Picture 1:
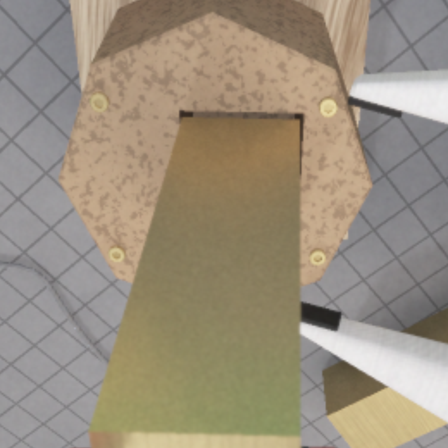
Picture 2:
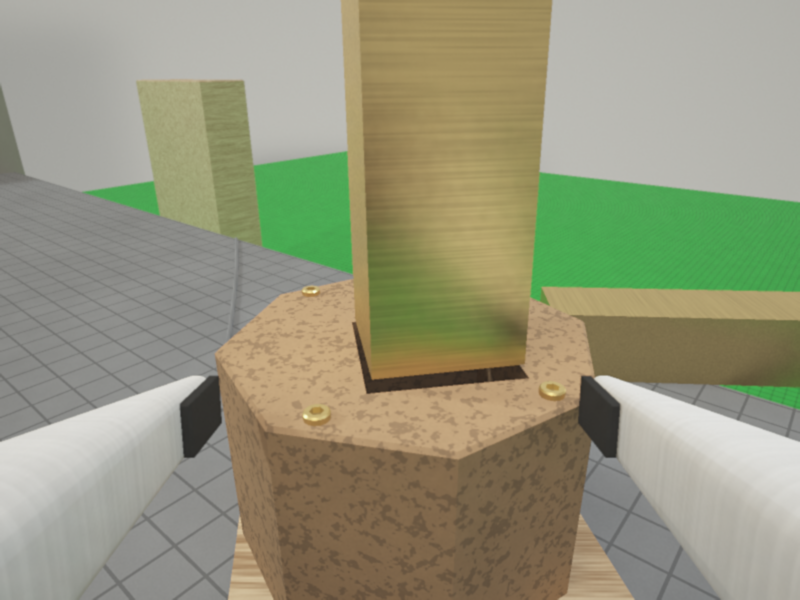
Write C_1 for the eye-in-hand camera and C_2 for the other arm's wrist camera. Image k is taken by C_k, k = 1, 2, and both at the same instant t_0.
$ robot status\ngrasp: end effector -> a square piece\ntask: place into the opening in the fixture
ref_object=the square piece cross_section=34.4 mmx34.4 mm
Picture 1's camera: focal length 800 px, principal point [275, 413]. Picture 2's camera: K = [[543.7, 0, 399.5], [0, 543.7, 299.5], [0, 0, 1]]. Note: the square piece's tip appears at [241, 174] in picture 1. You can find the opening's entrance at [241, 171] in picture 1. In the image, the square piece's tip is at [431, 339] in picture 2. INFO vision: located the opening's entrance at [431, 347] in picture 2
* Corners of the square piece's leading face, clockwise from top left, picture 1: [182, 117], [300, 119], [296, 227], [188, 224]
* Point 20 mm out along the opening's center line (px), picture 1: [240, 200]
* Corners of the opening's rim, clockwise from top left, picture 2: [351, 321], [480, 312], [529, 378], [366, 394]
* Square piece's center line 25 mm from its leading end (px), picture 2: [432, 240]
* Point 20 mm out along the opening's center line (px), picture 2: [432, 271]
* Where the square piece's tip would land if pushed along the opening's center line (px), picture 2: [431, 347]
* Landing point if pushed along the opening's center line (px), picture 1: [241, 171]
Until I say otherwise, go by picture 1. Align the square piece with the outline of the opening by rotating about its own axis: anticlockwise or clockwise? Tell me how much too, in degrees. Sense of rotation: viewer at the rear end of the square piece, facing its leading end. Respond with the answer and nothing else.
1° clockwise
